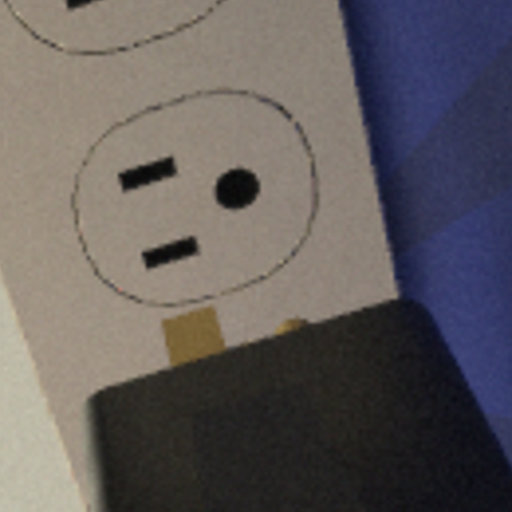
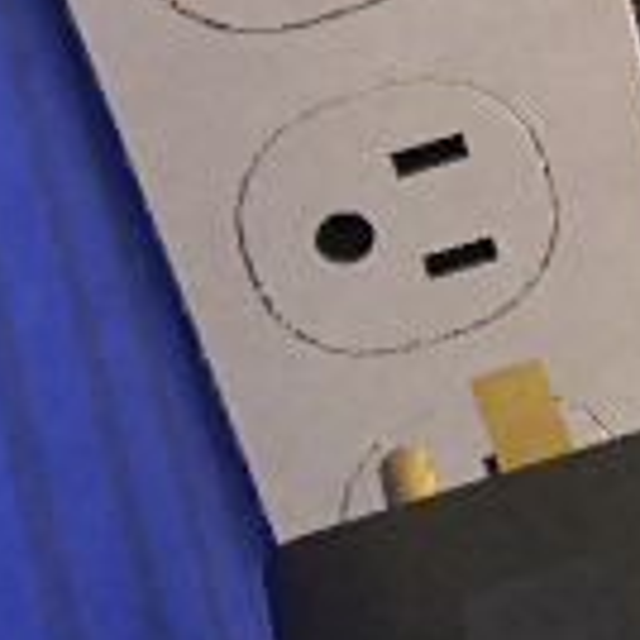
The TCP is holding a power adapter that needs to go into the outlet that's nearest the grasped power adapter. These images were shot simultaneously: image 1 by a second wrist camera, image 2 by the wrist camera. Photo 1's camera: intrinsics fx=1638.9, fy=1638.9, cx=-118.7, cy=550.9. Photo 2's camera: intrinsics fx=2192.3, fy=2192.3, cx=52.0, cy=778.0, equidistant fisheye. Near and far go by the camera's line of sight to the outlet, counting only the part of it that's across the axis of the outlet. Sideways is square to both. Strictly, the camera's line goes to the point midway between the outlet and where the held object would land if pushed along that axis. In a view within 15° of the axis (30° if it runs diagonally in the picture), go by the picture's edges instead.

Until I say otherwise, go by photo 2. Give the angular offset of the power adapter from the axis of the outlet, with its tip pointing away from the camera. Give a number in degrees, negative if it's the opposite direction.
-3
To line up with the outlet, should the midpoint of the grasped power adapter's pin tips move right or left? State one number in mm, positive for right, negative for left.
+0.4
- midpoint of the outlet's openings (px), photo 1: (195, 202)
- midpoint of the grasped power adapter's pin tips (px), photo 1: (244, 349)
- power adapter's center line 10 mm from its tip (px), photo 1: (257, 390)
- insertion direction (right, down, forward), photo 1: [0.02, -0.60, 0.80]
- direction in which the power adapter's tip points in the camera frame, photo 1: [0.04, -0.56, 0.82]
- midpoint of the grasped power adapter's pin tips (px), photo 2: (466, 445)
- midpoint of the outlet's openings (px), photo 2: (398, 221)
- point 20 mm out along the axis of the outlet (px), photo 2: (429, 315)
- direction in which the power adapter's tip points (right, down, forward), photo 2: [-0.04, -0.69, 0.72]
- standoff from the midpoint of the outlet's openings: 41.9 mm
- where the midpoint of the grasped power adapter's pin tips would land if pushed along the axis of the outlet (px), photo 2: (396, 229)
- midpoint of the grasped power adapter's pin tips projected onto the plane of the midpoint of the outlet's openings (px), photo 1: (197, 196)
